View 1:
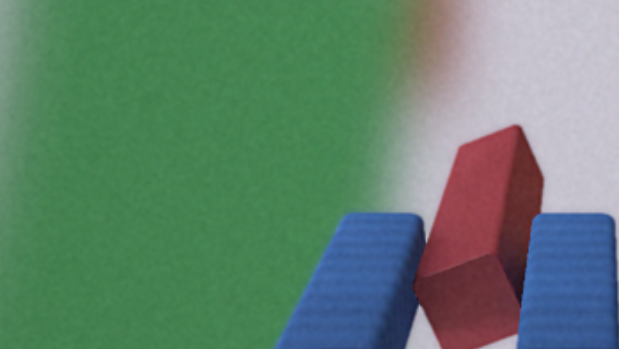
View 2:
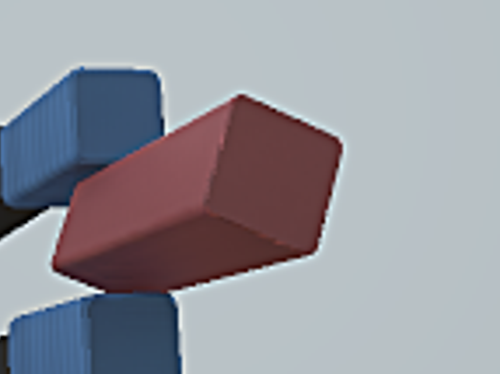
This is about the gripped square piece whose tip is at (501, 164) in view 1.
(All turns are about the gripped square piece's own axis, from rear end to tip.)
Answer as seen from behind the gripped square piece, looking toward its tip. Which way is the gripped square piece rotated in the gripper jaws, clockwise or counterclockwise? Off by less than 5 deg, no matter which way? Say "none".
counterclockwise
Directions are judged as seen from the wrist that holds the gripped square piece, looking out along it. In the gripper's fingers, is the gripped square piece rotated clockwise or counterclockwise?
counterclockwise
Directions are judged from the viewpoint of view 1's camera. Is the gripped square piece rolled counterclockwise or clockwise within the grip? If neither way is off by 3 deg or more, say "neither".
counterclockwise
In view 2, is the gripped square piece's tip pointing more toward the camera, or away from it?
toward
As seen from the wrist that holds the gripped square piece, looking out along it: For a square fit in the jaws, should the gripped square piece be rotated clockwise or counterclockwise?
clockwise
